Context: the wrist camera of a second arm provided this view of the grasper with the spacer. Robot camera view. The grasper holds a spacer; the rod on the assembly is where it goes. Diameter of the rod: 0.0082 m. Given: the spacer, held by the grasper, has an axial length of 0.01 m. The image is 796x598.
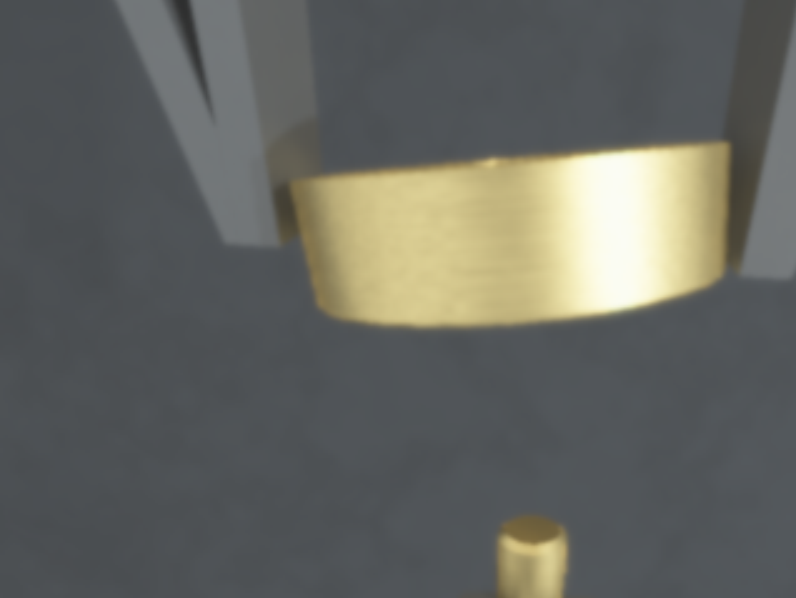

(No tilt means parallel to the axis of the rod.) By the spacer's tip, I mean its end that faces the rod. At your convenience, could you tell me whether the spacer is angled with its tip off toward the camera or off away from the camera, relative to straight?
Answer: Toward

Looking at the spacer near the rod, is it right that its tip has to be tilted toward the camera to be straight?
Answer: No

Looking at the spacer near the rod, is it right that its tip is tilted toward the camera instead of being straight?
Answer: Yes

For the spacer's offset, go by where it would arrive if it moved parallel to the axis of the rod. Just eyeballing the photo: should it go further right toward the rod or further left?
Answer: It should go further right.

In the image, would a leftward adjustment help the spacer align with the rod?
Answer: No

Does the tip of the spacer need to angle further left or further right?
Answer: Further left
